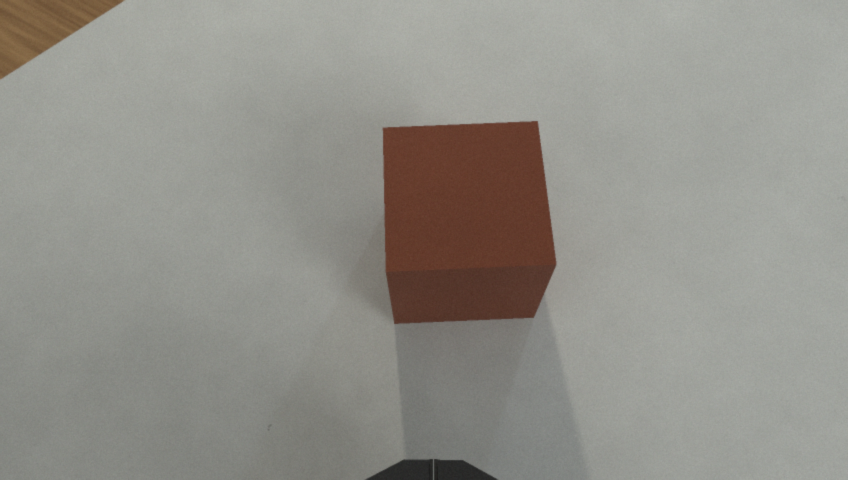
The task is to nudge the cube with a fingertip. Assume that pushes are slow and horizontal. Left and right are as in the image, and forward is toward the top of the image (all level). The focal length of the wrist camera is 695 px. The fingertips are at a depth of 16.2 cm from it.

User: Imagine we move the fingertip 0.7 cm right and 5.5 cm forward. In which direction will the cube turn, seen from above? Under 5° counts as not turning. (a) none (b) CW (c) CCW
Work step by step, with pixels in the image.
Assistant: The push goes from (433, 473) to (459, 255).
In the image, it goes mostly up.
The center of mass is at (462, 227).
The push's line passes through the center of mass.
Pushing up, through the center of mass, slides it with almost no turn.
Answer: a
